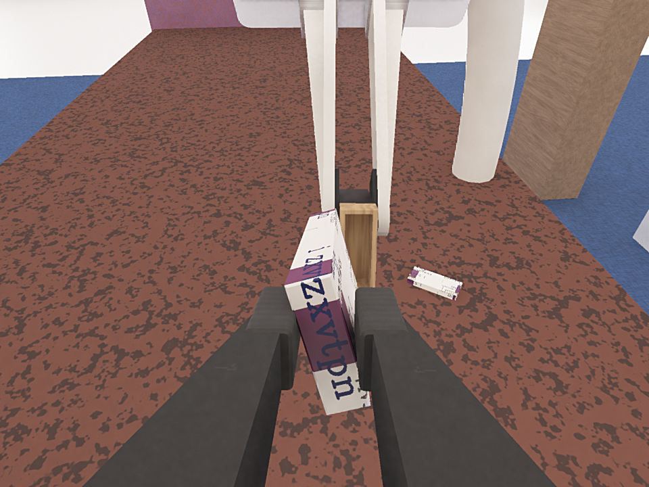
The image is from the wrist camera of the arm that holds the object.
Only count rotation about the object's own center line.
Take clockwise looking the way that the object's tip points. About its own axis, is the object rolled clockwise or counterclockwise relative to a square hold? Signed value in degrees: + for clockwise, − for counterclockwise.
-16

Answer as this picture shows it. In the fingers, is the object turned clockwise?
no

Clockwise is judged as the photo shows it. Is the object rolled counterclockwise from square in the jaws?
yes
